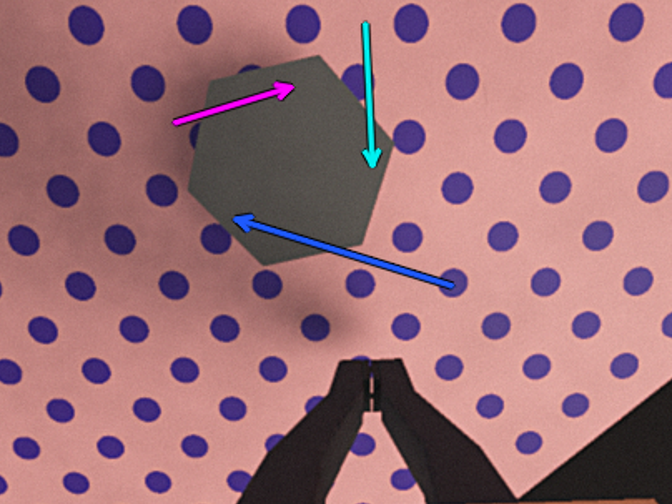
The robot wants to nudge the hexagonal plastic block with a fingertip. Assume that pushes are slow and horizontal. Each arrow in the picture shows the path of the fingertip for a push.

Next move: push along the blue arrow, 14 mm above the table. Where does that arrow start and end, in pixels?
From (451, 285) to (236, 219)

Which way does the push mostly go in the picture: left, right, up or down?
left

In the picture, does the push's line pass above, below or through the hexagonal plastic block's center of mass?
Below it

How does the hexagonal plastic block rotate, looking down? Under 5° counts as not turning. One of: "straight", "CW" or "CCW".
CW
